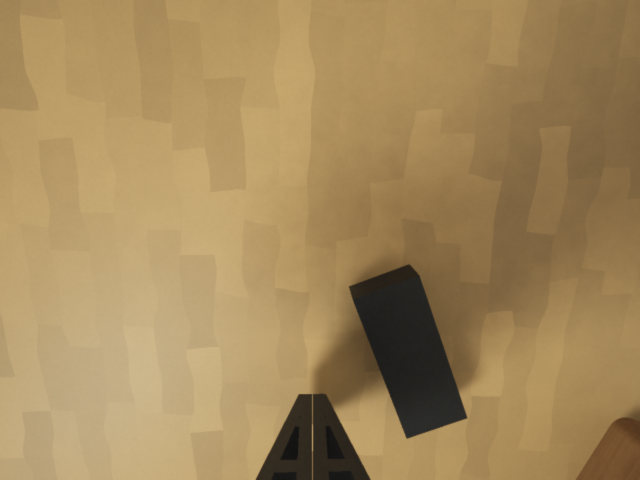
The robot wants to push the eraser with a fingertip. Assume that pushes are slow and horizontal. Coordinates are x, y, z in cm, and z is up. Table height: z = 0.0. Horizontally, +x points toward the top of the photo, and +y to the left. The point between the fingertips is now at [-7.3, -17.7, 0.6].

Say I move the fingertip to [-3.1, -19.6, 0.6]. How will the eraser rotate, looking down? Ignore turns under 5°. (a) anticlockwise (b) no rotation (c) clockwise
c
